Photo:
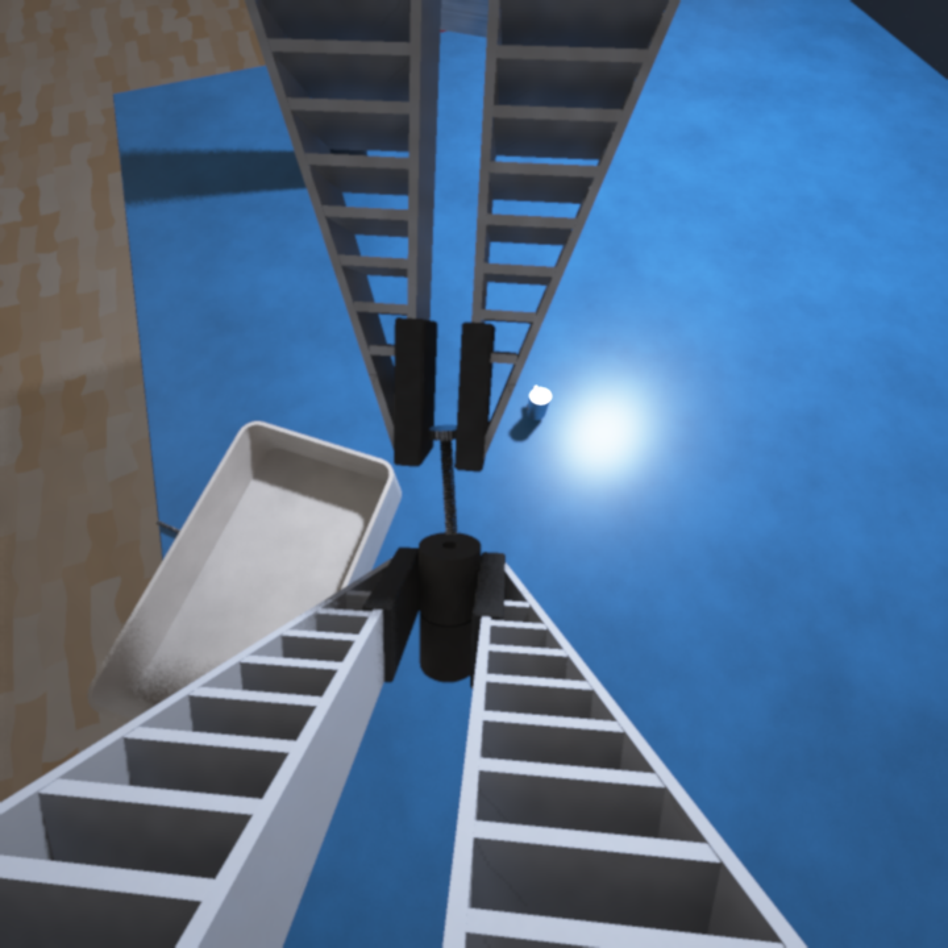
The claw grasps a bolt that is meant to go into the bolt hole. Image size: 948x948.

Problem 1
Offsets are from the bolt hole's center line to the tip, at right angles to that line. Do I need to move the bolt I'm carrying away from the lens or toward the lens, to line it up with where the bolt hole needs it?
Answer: I need to move it away from the lens.
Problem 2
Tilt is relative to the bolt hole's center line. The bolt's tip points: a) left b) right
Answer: b
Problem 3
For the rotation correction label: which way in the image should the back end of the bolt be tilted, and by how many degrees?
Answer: Right, 4°
